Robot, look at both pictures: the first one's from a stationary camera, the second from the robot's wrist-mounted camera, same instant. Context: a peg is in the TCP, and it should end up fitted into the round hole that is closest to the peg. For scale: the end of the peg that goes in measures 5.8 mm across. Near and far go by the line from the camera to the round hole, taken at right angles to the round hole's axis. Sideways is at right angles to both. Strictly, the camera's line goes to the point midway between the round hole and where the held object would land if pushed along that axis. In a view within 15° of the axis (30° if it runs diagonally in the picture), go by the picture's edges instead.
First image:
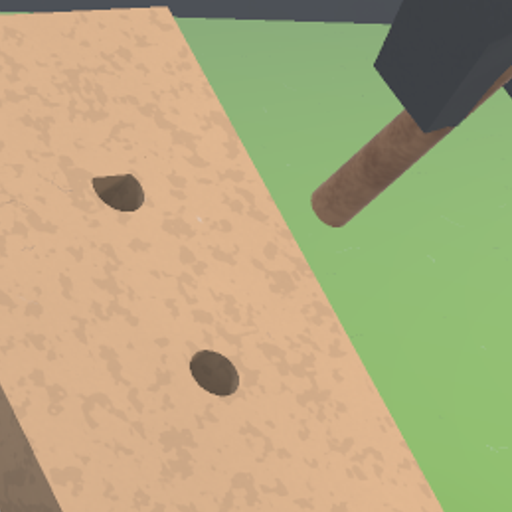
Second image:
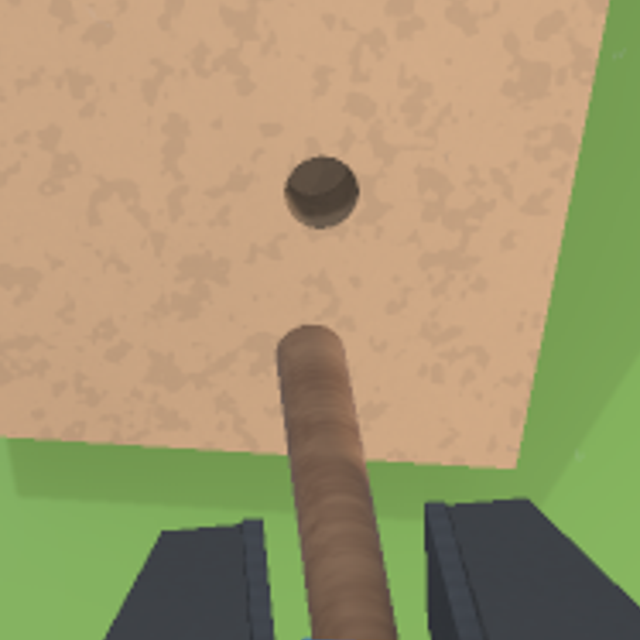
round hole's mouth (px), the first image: (214, 373)
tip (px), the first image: (329, 207)
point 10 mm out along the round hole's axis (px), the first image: (248, 331)
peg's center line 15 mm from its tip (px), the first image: (397, 147)
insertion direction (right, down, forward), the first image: [-0.48, 0.57, 0.67]
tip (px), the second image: (310, 354)
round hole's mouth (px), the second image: (321, 193)
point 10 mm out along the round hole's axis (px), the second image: (329, 228)
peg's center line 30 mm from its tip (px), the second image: (346, 584)
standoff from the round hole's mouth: 39.0 mm
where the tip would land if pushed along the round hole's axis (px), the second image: (282, 194)
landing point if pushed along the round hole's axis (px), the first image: (193, 379)

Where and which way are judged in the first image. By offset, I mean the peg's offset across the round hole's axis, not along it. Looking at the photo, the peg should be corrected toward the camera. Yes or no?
No

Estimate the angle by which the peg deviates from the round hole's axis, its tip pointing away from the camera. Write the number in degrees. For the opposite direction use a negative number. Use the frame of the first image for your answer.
3

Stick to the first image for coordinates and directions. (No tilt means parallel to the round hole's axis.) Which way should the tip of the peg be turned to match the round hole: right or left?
Right
